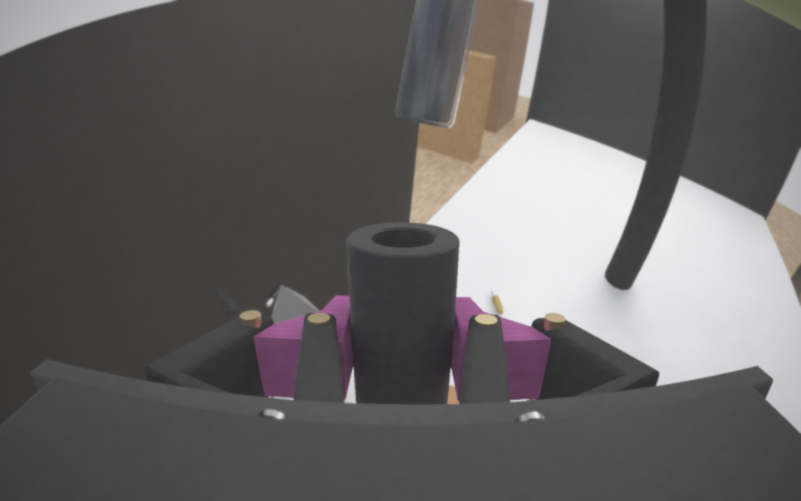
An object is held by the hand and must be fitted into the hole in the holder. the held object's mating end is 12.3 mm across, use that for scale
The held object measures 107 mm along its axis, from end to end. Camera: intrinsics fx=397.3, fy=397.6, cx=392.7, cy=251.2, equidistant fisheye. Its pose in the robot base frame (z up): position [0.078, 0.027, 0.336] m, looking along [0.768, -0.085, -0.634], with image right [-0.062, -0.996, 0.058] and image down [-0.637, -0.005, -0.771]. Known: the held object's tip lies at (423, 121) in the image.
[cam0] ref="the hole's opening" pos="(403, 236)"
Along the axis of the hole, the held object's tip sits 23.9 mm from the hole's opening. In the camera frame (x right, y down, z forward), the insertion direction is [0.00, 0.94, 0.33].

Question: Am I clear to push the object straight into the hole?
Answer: No. Tilt the object's tail end 11° to the left and 4° further from the camera, pivoting on its leading end. Move the object 4.0 mm to the left and 2.2 mm nearer to the camera. Then push it straight in.

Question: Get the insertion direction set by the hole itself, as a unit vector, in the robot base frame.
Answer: [-0.34, -0.04, -0.94]

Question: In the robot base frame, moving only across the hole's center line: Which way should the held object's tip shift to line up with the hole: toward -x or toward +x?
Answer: -x

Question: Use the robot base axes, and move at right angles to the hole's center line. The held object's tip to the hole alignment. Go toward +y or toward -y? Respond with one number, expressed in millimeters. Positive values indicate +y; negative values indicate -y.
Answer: 4.2

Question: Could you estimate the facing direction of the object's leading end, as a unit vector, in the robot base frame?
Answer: [-0.26, 0.14, -0.96]
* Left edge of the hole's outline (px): (371, 236)
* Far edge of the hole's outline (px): (404, 227)
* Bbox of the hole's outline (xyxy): [370, 227, 435, 246]
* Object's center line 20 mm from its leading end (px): (442, 27)
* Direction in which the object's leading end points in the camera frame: [-0.18, 0.90, 0.40]
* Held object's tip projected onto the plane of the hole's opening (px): (421, 233)
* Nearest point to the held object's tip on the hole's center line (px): (403, 121)
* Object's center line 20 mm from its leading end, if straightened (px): (423, 26)
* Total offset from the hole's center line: 4.6 mm
